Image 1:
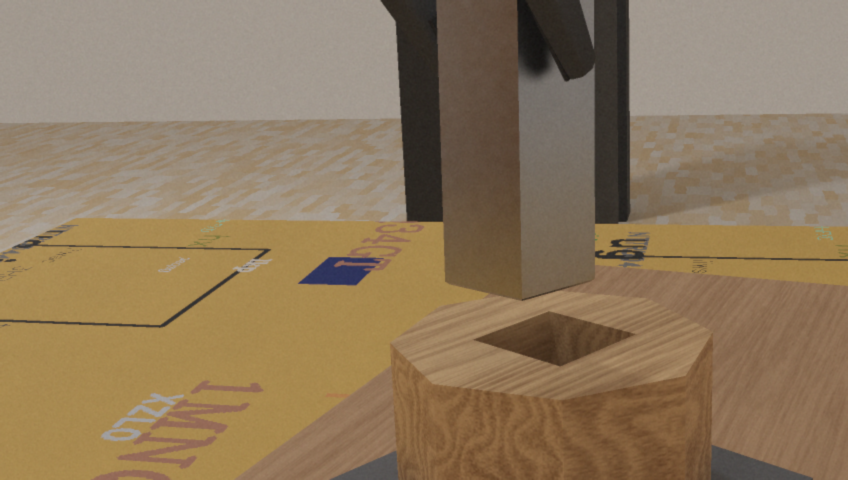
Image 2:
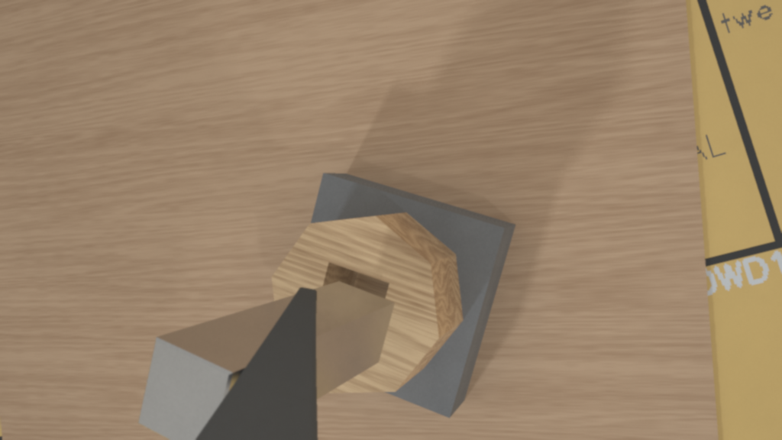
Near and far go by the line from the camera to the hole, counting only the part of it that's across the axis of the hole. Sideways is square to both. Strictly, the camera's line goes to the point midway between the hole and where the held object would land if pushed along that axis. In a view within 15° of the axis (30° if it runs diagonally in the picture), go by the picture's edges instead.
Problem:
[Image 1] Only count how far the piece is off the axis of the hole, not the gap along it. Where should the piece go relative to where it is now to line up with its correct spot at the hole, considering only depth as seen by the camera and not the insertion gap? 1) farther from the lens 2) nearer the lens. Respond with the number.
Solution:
1

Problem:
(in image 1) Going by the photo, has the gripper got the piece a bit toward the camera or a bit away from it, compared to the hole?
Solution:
A bit toward the camera, 7.1 mm.

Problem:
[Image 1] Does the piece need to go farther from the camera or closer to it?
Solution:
Farther from the camera, by 7.1 mm.

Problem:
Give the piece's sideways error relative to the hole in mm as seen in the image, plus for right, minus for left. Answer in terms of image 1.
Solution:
-6.7 mm

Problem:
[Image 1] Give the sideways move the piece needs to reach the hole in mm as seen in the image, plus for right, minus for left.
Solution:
+6.7 mm

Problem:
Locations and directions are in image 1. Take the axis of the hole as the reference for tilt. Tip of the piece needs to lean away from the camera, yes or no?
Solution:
Yes

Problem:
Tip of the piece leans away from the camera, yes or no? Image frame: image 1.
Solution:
No
